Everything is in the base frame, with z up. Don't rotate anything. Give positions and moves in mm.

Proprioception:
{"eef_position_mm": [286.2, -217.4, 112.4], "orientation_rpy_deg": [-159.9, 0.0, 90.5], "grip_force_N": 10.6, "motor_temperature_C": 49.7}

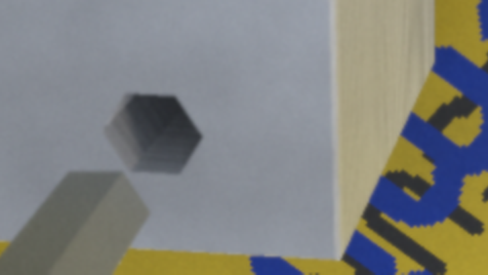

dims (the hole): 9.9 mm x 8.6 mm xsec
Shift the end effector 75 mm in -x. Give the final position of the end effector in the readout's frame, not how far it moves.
[211.2, -217.4, 112.4]

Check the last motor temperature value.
49.7 C

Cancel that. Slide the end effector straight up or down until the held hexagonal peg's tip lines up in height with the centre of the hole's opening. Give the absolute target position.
[286.2, -217.4, 101.1]
